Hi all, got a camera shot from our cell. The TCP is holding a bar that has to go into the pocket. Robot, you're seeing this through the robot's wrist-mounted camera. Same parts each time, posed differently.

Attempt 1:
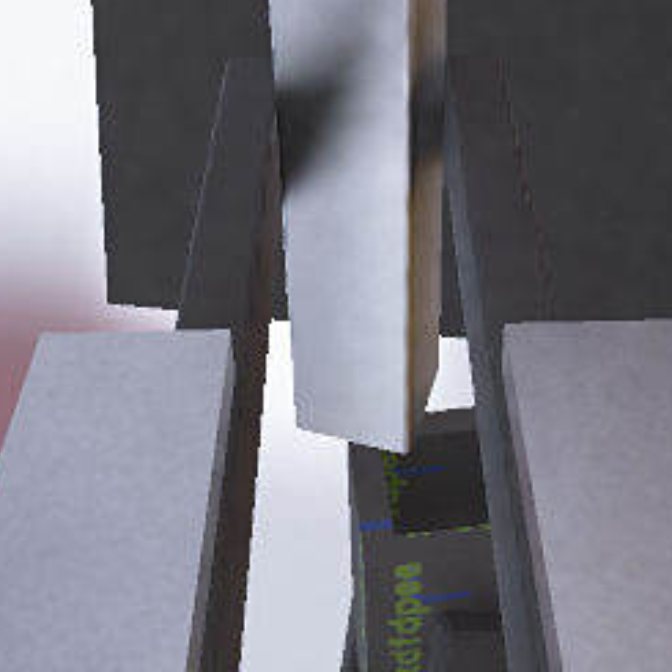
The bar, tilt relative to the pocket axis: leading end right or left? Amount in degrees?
0°
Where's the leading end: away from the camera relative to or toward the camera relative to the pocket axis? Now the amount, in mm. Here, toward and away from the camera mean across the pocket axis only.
away, 3 mm
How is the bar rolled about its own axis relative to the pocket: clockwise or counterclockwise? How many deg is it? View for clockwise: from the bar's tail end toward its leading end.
clockwise, 23°
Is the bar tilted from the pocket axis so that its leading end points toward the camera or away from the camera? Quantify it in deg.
away, 2°
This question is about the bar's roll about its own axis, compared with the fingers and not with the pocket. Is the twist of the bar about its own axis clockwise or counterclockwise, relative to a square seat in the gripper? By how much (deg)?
clockwise, 18°
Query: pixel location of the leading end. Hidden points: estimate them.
[368, 395]
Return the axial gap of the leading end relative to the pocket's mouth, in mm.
16 mm

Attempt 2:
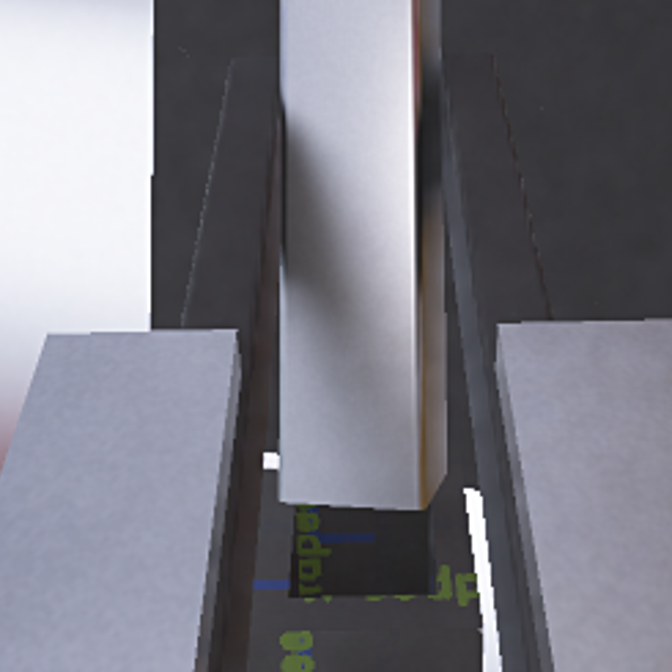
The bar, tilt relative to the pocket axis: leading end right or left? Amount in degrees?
left, 1°
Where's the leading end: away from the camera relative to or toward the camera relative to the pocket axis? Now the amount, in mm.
toward, 2 mm
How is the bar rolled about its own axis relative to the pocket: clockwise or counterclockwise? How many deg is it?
clockwise, 14°
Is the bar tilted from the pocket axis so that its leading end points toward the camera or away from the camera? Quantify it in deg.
toward, 25°
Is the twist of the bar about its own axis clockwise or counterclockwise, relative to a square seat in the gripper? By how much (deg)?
clockwise, 13°
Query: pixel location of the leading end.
[366, 484]
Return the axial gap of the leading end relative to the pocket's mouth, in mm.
11 mm

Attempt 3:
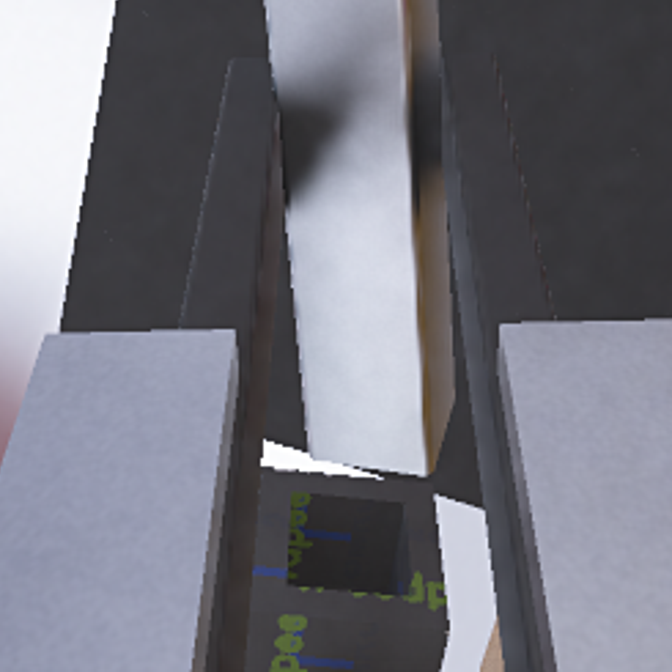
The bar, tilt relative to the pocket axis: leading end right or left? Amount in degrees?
right, 12°
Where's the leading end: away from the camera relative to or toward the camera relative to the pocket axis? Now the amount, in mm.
away, 1 mm
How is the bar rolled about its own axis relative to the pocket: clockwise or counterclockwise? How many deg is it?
clockwise, 17°
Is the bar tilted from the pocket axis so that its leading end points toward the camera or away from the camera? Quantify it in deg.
away, 2°
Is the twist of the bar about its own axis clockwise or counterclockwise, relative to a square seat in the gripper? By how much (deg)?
clockwise, 16°
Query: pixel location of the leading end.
[384, 424]
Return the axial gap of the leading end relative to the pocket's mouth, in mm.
24 mm

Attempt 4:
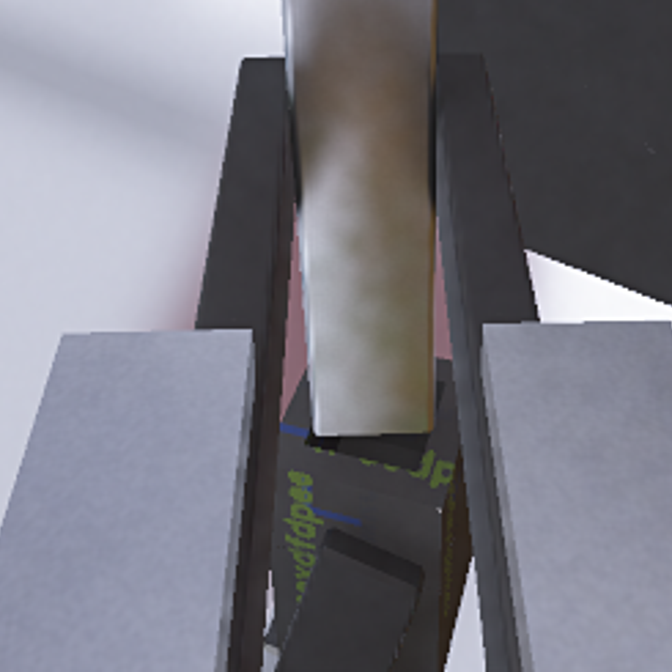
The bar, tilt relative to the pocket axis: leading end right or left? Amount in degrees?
right, 1°
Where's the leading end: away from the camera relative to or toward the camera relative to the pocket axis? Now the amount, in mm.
toward, 3 mm
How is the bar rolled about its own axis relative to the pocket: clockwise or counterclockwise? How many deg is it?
counterclockwise, 18°
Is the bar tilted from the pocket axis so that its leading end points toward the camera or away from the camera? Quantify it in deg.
away, 1°
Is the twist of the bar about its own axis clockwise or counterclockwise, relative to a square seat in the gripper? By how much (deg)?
0°
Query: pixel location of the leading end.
[372, 385]
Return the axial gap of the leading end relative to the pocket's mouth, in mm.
9 mm

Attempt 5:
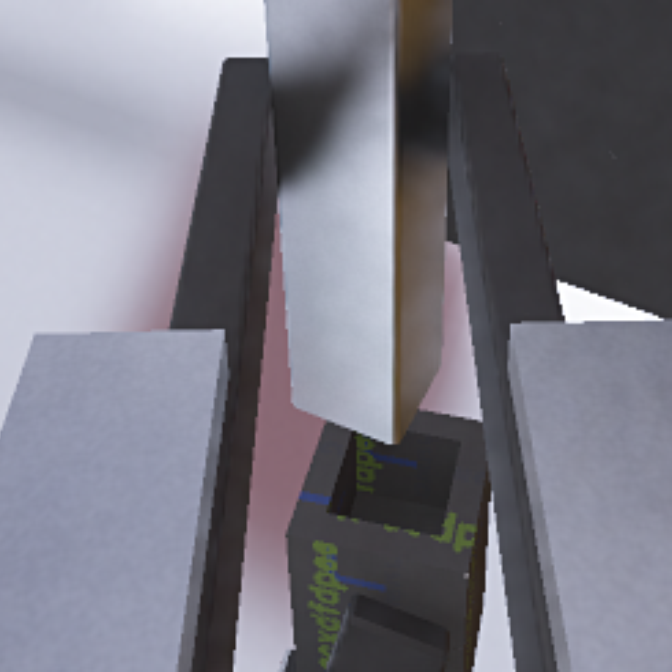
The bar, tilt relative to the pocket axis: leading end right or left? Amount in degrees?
0°
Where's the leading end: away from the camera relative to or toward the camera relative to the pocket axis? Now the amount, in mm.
away, 2 mm
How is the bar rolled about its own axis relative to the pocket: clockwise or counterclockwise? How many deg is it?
clockwise, 12°
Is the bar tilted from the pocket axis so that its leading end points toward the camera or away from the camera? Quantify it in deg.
away, 2°
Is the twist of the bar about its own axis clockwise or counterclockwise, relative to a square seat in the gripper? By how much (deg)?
clockwise, 26°
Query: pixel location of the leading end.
[368, 381]
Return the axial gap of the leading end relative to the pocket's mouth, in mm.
21 mm

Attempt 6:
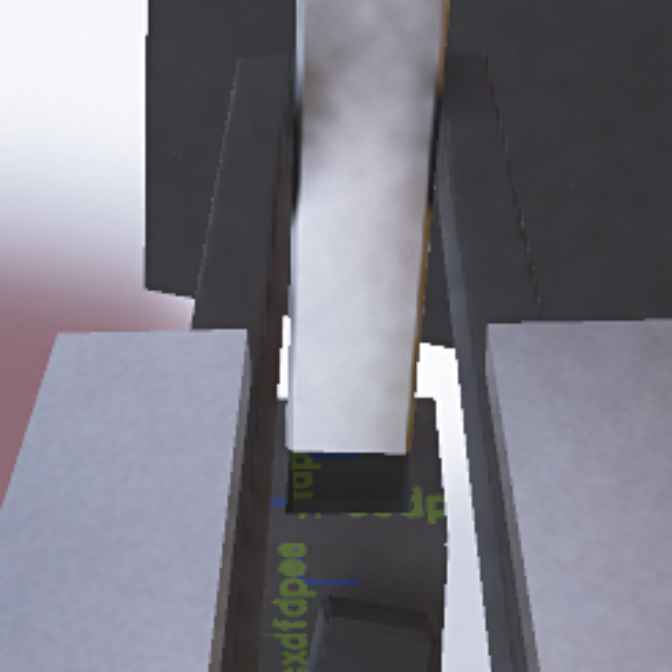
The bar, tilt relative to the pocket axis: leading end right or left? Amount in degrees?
left, 2°
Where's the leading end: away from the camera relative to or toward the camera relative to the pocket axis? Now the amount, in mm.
away, 2 mm
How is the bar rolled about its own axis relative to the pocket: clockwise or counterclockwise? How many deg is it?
0°
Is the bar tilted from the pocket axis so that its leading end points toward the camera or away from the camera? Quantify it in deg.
0°
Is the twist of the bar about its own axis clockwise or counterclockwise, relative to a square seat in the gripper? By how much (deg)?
0°
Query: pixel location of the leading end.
[349, 405]
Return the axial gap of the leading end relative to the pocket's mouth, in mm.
11 mm

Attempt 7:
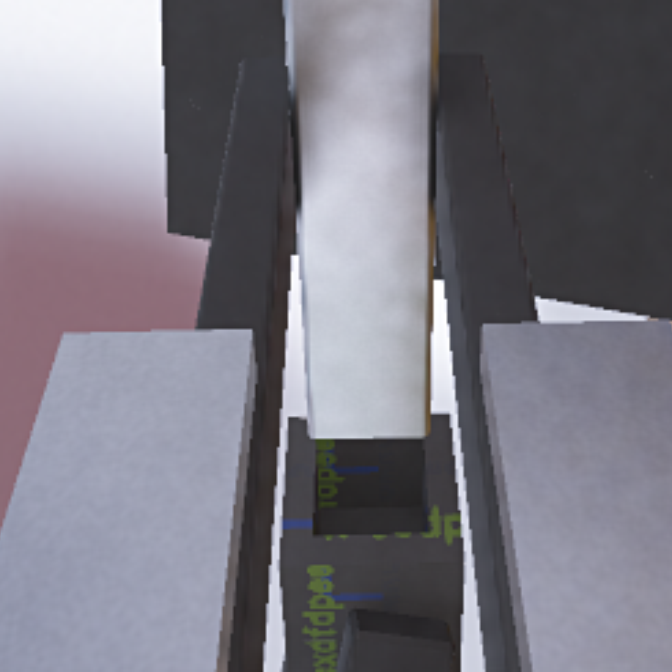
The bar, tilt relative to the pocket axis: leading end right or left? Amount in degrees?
0°
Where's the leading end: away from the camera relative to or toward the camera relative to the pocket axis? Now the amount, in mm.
0 mm
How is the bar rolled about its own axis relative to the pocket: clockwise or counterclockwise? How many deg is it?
0°
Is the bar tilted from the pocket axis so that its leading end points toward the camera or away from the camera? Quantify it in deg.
0°
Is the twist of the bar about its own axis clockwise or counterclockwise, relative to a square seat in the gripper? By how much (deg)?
0°
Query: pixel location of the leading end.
[368, 390]
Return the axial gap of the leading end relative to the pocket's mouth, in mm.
24 mm

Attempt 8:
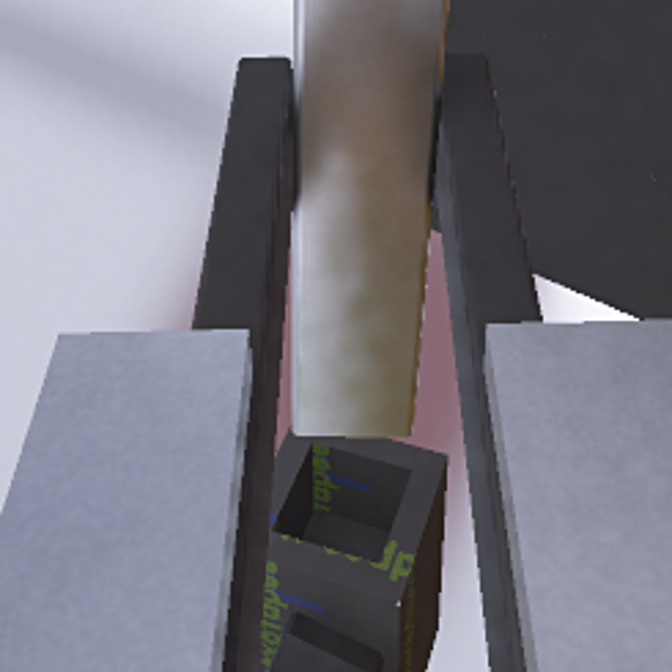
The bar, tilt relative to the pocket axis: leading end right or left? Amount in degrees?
left, 2°
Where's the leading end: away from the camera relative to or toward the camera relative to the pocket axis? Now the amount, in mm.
toward, 1 mm
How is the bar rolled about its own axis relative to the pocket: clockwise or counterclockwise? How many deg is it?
counterclockwise, 20°
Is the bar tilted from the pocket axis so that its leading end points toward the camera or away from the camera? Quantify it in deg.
0°
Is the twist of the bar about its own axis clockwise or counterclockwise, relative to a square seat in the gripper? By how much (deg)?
0°
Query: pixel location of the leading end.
[352, 388]
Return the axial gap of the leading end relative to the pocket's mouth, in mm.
29 mm
